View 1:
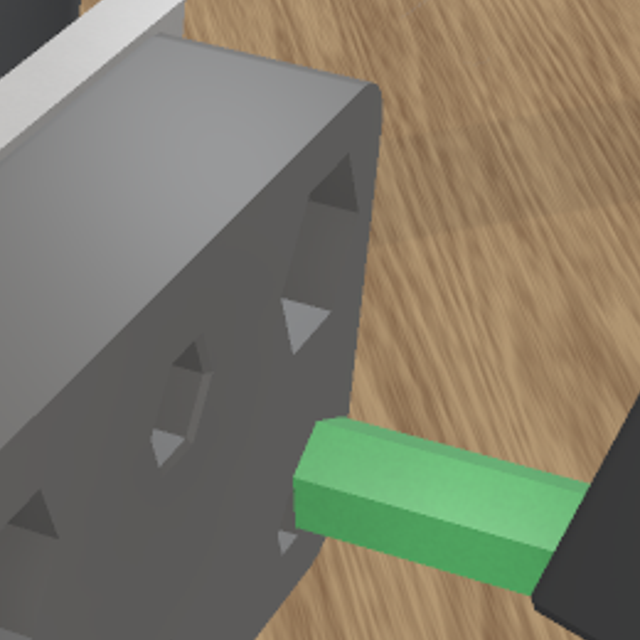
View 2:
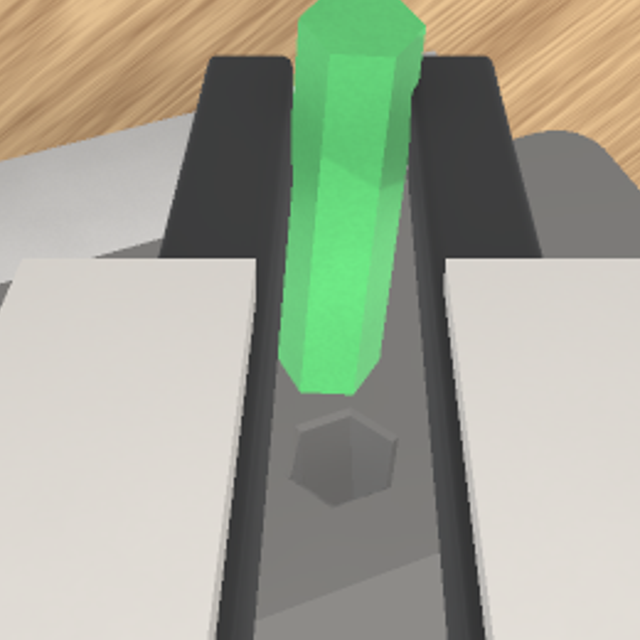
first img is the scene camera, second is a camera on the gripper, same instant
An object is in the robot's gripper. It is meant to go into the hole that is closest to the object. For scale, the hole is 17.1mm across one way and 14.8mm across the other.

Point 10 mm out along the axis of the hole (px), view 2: x=340, y=414
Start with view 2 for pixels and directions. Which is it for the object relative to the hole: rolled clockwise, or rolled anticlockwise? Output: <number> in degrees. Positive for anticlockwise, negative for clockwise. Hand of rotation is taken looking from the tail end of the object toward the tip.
-22
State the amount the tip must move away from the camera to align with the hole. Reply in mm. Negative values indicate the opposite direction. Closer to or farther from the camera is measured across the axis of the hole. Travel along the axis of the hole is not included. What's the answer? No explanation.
-3.6
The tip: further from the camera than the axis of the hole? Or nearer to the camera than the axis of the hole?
Further
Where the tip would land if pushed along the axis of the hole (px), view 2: x=331, y=437
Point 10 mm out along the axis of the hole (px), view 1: x=255, y=426
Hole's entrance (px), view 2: x=342, y=455
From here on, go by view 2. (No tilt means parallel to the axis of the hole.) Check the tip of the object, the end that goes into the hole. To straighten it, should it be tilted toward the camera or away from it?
Toward the camera
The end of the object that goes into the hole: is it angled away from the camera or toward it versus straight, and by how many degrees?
Away from the camera, 2°
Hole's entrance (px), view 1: x=182, y=405
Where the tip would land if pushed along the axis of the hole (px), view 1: x=181, y=431
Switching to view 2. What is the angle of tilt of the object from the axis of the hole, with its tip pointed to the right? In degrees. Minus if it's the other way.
-6
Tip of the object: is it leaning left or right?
Left.
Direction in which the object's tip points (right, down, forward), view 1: [-0.84, -0.23, 0.49]
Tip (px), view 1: x=319, y=471
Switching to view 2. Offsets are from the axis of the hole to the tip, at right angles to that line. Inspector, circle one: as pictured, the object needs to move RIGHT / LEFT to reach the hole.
Right
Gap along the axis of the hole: 18.7 mm
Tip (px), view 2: x=327, y=356
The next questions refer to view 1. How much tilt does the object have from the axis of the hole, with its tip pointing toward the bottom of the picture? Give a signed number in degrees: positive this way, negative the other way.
1
